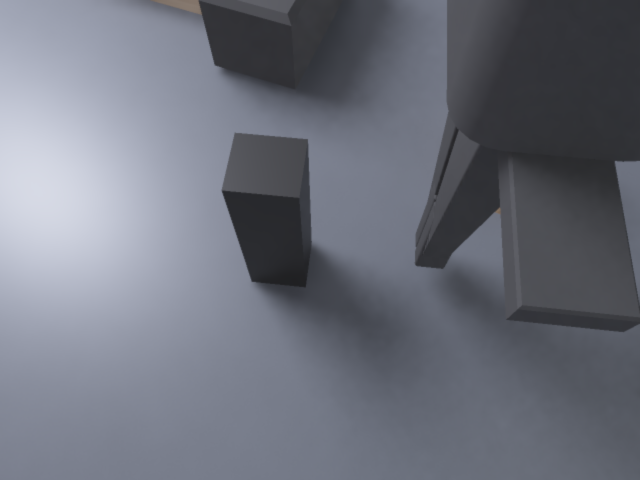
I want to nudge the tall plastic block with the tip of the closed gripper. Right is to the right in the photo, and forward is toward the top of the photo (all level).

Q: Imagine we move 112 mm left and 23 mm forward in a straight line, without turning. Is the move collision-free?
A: No
